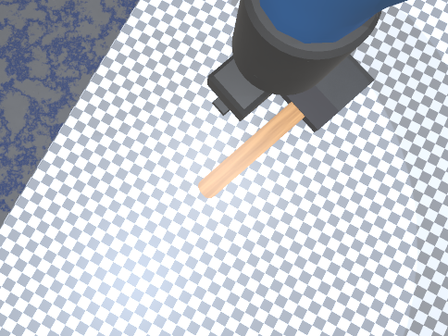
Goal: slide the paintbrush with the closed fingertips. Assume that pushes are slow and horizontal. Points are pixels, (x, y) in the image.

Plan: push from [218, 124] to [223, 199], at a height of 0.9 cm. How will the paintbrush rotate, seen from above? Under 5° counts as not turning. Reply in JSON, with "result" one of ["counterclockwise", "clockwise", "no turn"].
{"result": "counterclockwise"}
